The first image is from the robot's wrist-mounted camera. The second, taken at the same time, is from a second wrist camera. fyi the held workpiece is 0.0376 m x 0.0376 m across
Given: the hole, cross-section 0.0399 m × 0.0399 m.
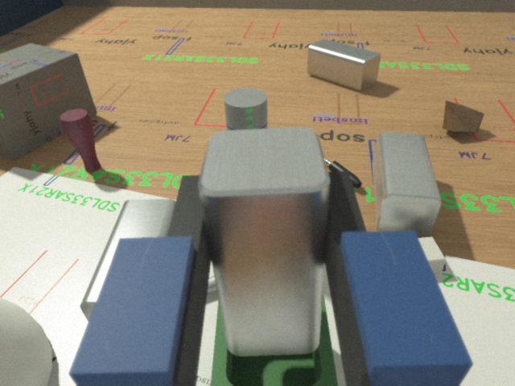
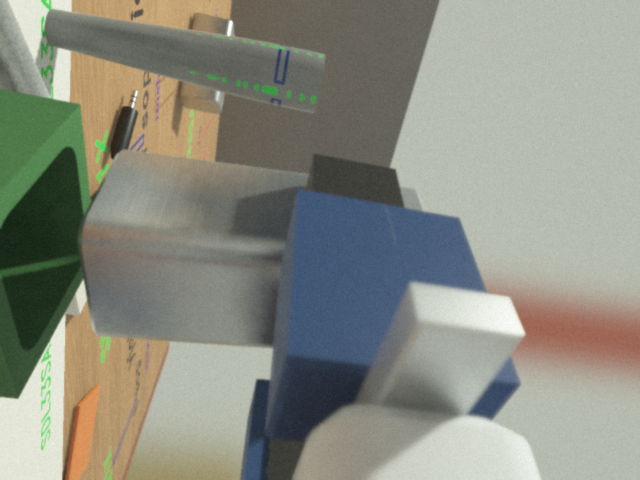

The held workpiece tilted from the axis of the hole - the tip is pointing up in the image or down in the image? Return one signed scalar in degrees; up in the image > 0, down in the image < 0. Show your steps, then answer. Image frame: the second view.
Tip at (107, 240)
30 mm back along its center line: (226, 253)
If it were straight, that would be at (225, 258)
The difference has a component of 6.0 px up in the image
At about 3.77 px/mm, that's 6.0 / 3.77 = 1.6 mm
Its rear end leans asin(1.6 / 30) = 3° that way, so its tip points down in the image
Final answer: -3
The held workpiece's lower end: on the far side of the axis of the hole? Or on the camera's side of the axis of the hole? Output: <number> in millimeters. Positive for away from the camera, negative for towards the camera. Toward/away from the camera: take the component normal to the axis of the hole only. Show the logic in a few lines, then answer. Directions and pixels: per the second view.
The second view: tip at (107, 240), hole at (50, 246)
The first view: tip at (272, 316), hole at (272, 341)
Let g be the gap along the axis, d the offset away from the second view's camera, and s the offset downward in the second view
s ≈ -3.5 mm
In the second view it looks 12.2 mm out along the axis: 0.93 g + 0.36 d = 12.2
In the first view it looks 0.0 mm across the axis (right is positive): 0.68 d + 0.73 s = 0.0
Solving: g = 11.7 mm, d = 3.8 mm
Final answer: 3.8
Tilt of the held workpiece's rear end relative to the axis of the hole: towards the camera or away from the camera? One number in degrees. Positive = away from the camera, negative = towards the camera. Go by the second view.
1
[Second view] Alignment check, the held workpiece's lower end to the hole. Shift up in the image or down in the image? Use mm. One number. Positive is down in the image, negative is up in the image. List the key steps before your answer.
Tip at (107, 240), hole at (50, 246)
Gap along the axis ≈ 11.6 mm
Pushed straight in, it lands at (59, 233)
Its miss has a component of 14.3 px up in the image
Scale that way ≈ 4.05 px/mm
Offset = 14.3 / 4.05 = 3.5 mm
Final answer: 3.5
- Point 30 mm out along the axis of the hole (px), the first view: (271, 301)
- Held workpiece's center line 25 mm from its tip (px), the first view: (270, 277)
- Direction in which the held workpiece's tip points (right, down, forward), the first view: [0.05, 0.80, 0.59]
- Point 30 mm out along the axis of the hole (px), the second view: (176, 265)
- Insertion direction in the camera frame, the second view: [-0.98, -0.16, -0.15]
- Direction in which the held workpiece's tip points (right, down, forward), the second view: [-0.98, -0.11, -0.17]
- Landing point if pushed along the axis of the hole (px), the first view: (272, 330)
